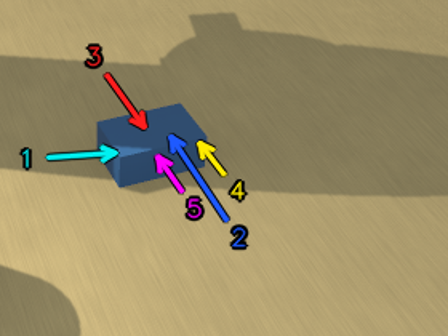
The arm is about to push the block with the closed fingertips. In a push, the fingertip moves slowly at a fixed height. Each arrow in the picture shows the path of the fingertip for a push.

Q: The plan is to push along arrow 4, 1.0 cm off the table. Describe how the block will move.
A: It slides, and turns counterclockwise by about 20° (seen from above).
